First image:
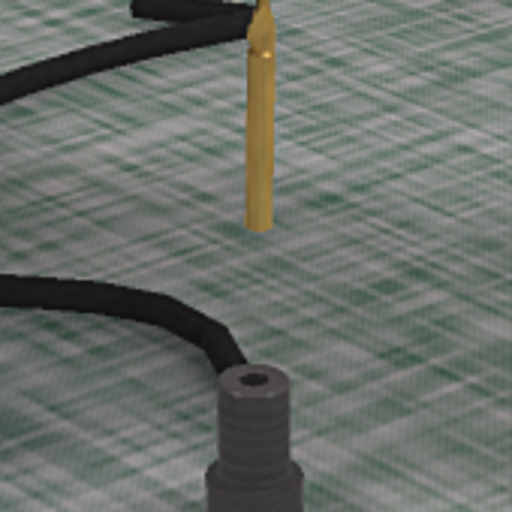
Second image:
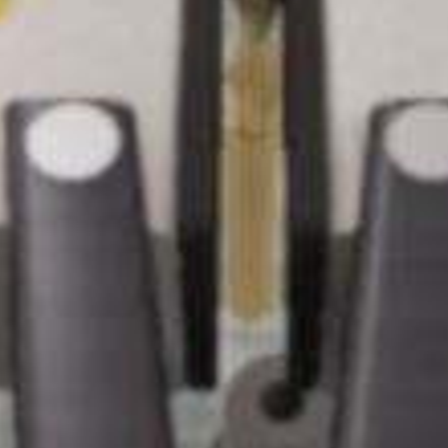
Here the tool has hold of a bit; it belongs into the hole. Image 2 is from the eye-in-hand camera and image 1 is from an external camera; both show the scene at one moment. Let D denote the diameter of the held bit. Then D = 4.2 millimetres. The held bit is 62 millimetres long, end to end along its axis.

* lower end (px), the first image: [258, 227]
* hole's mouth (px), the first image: [253, 379]
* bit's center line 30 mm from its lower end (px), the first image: [261, 33]
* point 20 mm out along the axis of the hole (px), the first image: [252, 257]
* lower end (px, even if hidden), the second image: [250, 303]
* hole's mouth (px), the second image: [282, 401]
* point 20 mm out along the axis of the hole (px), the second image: [285, 306]
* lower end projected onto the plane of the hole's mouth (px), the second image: [250, 415]
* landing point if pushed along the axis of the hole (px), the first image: [259, 369]
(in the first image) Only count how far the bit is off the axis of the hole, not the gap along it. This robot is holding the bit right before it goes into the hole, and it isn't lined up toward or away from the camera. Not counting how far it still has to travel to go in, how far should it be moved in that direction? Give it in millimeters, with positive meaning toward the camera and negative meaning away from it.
+3 mm
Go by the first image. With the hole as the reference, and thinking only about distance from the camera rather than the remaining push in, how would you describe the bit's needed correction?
Closer to the camera
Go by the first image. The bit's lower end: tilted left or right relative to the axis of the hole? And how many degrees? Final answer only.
left, 1°
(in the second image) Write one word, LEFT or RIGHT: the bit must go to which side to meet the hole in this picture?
RIGHT
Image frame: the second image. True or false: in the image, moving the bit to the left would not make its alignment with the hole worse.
False
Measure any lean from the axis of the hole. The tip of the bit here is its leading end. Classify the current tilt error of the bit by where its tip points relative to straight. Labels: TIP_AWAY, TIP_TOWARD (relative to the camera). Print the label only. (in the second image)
TIP_TOWARD
